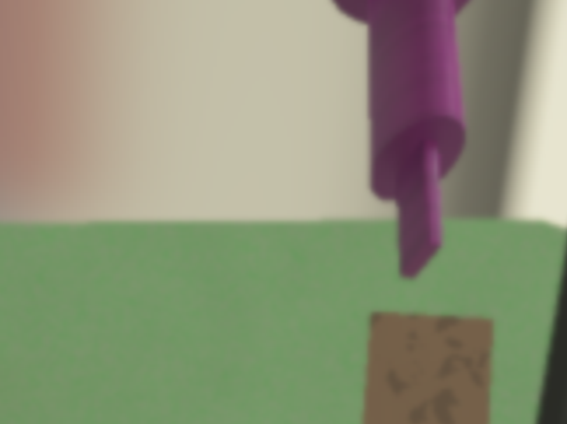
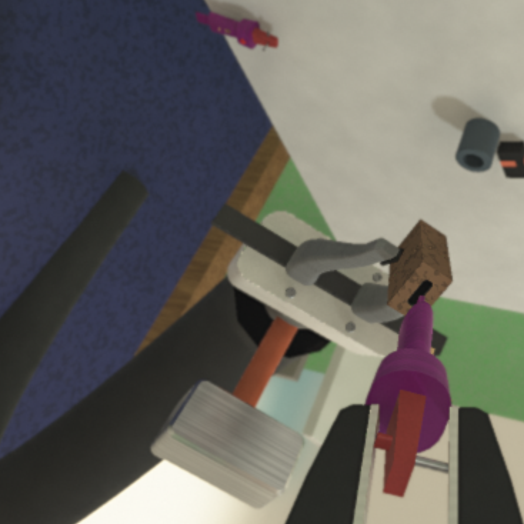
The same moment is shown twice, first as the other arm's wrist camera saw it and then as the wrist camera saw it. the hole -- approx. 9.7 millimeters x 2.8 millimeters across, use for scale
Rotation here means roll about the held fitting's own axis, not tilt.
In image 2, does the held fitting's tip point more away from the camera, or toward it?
Away

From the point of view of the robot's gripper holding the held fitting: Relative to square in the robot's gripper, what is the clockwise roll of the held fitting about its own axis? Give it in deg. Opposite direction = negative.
15

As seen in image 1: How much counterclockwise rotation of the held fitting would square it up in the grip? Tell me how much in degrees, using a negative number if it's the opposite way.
-15
